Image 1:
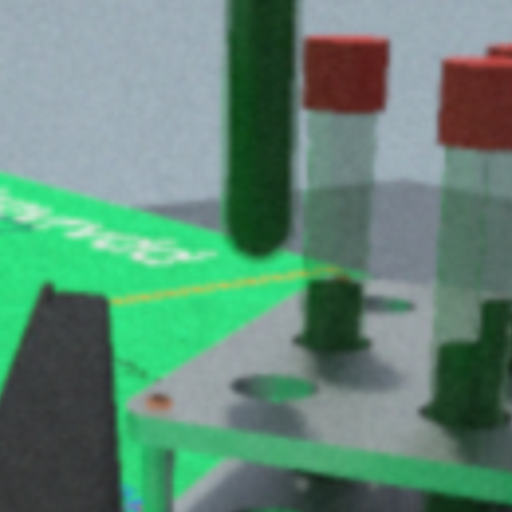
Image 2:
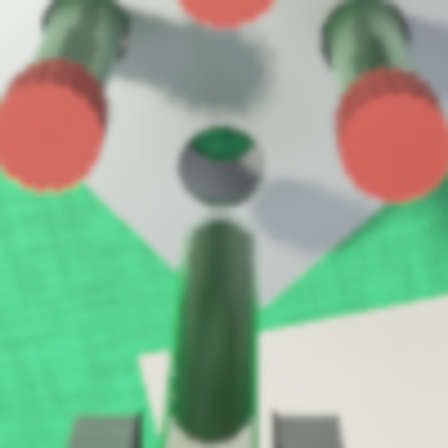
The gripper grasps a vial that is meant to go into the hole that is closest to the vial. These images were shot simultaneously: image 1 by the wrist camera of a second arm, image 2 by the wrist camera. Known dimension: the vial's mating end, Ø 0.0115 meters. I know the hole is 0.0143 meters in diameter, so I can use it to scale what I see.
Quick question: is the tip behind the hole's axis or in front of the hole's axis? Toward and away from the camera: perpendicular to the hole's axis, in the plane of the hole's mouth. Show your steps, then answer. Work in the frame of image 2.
Image 2: tip at (219, 236), hole at (221, 167)
Image 1: tip at (257, 261), hole at (273, 387)
Let g be the gap along the axis, d the offset away from image 2's camera, and s the offset to the right in image 2
s ≈ 0.1 mm
In image 2 it looks 10.3 mm out along the axis: 0.33 g + 0.94 d = 10.3
In image 1 it looks 19.3 mm out along the axis: 0.96 g - 0.13 d - 0.26 s = 19.3
Solving: g = 20.6 mm, d = 3.7 mm
Answer: Behind
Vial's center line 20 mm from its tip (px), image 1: (260, 131)
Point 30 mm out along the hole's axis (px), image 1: (281, 200)
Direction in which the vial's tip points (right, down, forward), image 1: [-0.01, 0.96, 0.27]
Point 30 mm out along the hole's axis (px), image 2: (218, 237)
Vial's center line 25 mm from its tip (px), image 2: (216, 309)
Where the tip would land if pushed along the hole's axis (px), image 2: (221, 188)
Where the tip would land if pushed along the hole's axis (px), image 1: (253, 389)
